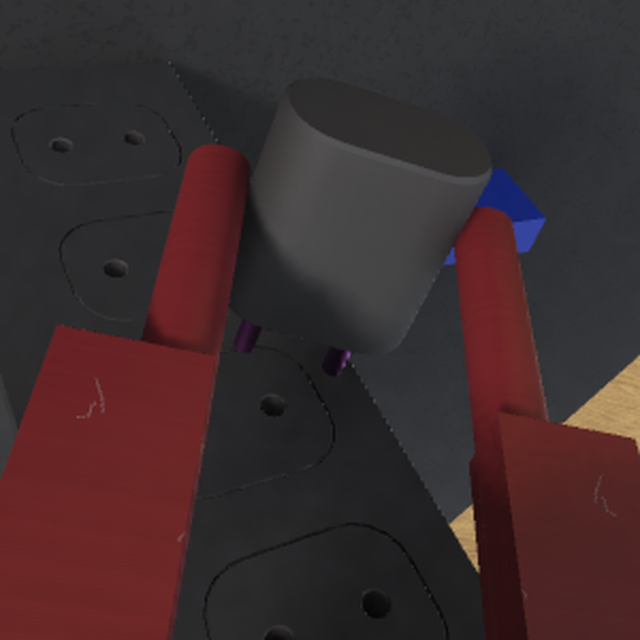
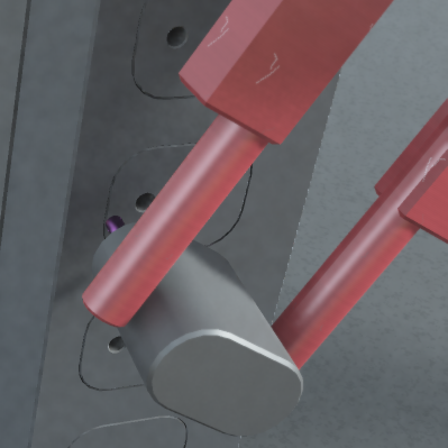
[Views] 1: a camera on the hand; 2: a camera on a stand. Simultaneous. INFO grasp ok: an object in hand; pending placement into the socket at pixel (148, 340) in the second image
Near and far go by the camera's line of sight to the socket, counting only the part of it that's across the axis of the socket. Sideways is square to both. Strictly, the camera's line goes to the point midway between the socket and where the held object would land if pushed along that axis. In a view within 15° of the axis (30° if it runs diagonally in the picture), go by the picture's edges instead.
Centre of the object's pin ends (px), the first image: (287, 358)
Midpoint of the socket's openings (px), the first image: (156, 261)
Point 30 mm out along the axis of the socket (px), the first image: (173, 159)
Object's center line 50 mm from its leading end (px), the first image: (373, 167)
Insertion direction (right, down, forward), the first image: [-0.25, 0.75, 0.61]
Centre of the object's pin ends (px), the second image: (142, 236)
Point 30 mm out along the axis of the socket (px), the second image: (198, 409)
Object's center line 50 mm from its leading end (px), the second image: (212, 360)
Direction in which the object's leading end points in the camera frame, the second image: [-0.20, -0.55, 0.81]
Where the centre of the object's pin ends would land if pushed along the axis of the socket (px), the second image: (128, 220)
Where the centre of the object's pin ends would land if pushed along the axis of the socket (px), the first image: (279, 383)
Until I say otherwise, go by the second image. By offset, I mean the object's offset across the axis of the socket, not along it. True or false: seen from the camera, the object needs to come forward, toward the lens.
False
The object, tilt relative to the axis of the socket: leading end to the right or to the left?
Right
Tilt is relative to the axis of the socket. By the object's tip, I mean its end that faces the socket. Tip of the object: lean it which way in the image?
Left
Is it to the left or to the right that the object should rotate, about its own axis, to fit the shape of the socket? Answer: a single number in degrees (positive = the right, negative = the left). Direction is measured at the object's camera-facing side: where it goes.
-29.1
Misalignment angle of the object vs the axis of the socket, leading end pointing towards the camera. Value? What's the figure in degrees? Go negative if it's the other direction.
-4.1
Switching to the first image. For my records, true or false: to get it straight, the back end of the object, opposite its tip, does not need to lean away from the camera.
True
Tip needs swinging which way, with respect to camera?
Away from the camera.
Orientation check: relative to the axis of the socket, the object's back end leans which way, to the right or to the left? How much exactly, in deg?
Right, 5.8°
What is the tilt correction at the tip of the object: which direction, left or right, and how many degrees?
Right, 5.8°
